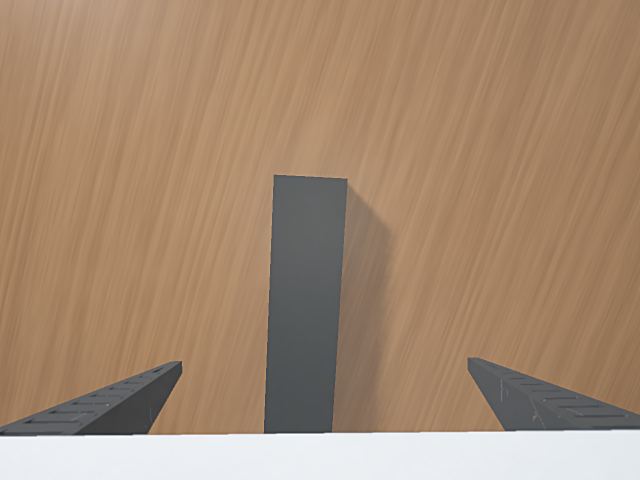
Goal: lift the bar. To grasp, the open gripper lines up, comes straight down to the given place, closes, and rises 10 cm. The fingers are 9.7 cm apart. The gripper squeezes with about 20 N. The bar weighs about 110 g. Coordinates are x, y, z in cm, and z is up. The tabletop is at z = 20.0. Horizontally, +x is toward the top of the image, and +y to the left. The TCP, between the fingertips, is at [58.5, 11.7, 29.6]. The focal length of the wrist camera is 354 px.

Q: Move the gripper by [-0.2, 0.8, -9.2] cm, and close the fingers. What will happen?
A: It's held firmly, and lifts cleanly.

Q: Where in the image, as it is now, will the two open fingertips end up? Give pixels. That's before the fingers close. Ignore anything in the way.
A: [228, 297] and [390, 295]

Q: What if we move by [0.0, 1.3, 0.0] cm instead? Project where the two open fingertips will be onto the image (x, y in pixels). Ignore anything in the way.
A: [145, 366] and [429, 363]

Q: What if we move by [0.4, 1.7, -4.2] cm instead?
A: [181, 314] and [393, 312]

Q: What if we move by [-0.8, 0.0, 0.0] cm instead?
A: [183, 388] and [466, 385]

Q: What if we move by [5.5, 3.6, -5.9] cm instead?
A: [150, 203] and [348, 200]

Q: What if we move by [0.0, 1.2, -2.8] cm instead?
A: [179, 335] and [411, 332]

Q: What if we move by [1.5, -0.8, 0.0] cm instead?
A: [204, 325] and [493, 321]

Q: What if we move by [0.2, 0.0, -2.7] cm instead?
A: [207, 331] and [441, 328]
